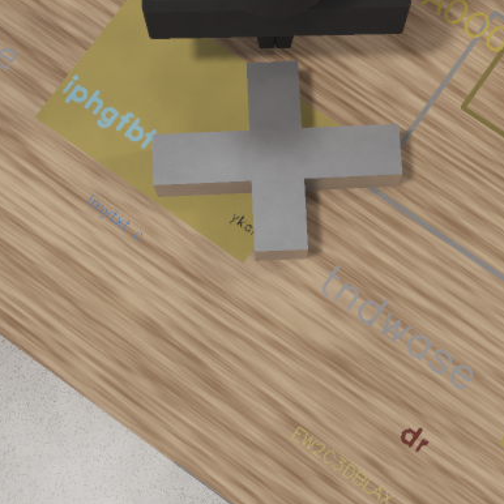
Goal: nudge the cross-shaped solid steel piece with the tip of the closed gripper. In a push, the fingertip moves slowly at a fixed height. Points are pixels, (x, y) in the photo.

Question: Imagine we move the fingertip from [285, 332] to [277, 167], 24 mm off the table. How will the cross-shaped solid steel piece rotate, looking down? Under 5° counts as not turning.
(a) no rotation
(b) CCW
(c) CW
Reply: a

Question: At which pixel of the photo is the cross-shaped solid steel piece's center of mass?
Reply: [276, 160]

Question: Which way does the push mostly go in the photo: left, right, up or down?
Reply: up
